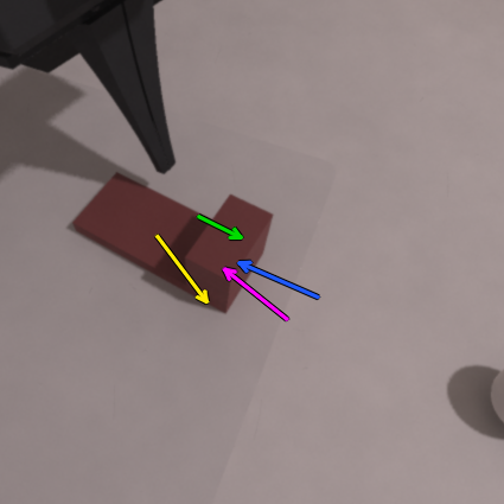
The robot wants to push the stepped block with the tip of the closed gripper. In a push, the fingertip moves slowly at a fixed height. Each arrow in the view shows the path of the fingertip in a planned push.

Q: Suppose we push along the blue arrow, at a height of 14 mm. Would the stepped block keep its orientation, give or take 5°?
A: Yes.
